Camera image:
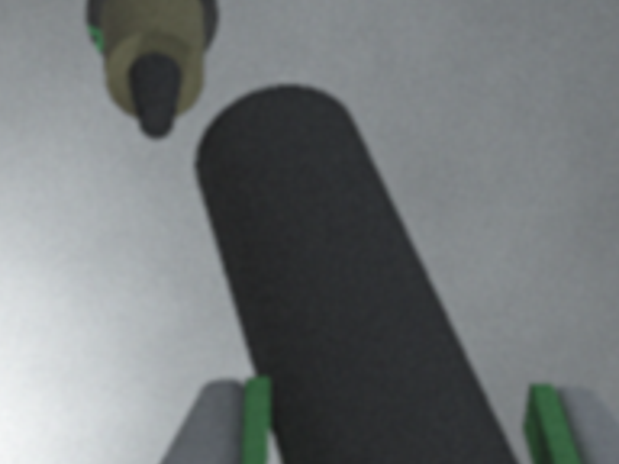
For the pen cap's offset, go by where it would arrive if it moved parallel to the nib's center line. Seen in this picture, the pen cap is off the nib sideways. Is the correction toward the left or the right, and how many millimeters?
Toward the left, 11 mm
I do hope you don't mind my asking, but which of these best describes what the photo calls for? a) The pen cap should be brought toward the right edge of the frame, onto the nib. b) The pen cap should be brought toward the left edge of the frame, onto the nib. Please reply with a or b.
b
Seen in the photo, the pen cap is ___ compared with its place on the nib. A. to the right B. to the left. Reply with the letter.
A
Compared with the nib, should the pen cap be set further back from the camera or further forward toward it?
Further forward
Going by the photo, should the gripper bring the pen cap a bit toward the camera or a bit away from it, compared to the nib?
A bit toward the camera, 1 mm.
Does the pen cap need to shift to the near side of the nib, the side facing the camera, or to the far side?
near
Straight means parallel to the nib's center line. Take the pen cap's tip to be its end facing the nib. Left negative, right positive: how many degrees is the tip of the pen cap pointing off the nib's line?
-7°
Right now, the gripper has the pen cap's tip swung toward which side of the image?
Left
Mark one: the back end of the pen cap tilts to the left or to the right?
right
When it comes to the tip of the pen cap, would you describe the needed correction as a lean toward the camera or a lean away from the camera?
Away
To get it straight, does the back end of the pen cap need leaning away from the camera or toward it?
Toward the camera
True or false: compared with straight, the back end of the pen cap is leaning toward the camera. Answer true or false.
false
